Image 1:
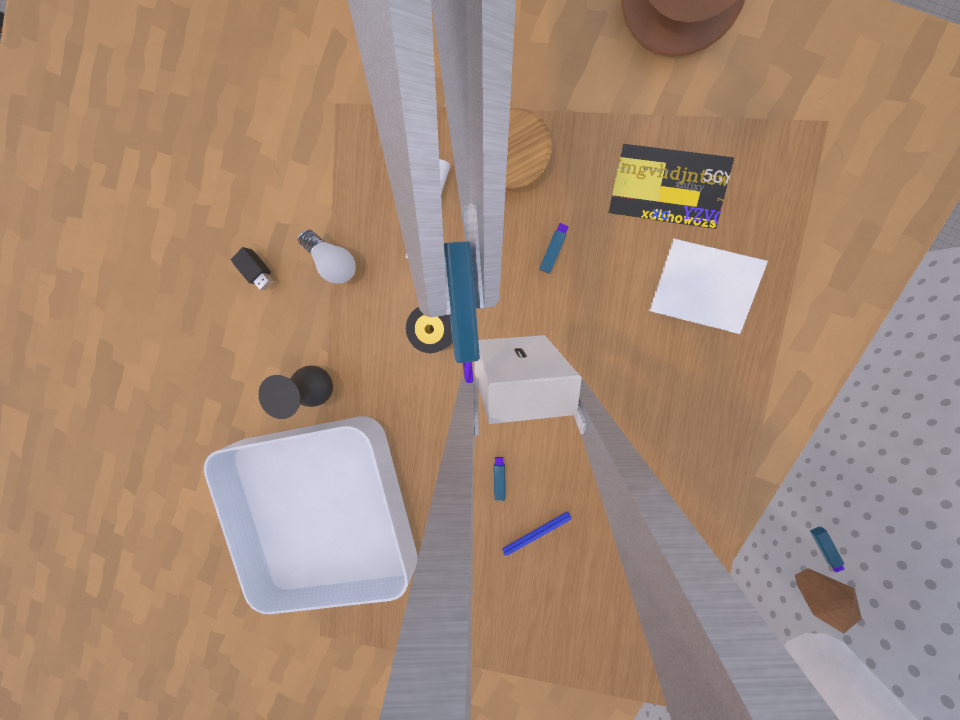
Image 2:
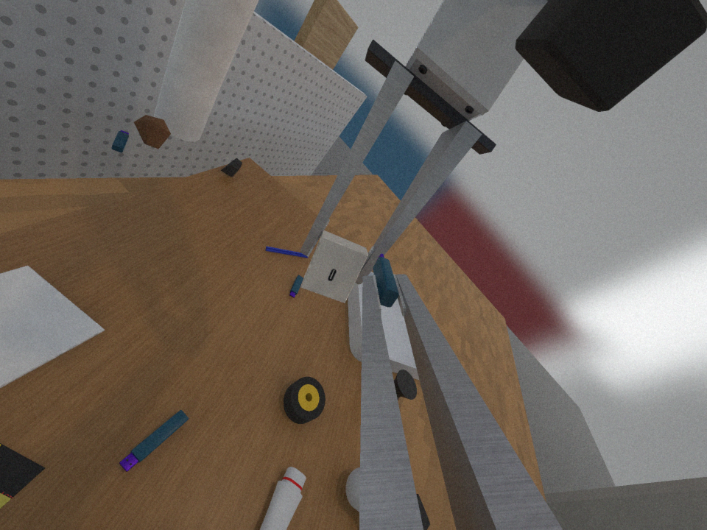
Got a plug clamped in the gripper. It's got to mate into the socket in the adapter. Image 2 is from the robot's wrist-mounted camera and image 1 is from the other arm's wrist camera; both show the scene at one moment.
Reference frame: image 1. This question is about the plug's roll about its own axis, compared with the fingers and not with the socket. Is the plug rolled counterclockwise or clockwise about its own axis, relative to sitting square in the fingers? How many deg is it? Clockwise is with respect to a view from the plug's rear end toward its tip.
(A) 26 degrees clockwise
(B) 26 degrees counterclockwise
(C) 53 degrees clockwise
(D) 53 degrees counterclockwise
A
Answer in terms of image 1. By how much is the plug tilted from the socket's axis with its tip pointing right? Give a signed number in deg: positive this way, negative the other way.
+4
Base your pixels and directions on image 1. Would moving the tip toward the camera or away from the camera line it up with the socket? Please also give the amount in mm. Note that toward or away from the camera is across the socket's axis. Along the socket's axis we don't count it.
away, 27.7 mm
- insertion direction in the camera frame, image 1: [0.01, 0.90, 0.43]
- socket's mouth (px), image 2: (332, 275)
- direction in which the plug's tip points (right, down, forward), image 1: [0.07, 0.95, 0.29]
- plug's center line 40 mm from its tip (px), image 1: (456, 245)
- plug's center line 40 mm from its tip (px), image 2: (388, 297)
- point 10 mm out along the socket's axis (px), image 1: (521, 329)
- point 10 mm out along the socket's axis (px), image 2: (331, 281)
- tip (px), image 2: (379, 258)
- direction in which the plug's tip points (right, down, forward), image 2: [-0.04, -0.50, 0.86]
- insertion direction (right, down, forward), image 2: [-0.07, -0.36, 0.93]
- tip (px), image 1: (468, 378)
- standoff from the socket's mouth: 3.6 mm
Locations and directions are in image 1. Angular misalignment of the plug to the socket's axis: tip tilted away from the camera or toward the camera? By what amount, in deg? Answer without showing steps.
toward, 8 degrees
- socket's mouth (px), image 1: (520, 352)
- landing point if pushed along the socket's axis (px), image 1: (469, 388)
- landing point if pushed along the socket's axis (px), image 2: (378, 256)
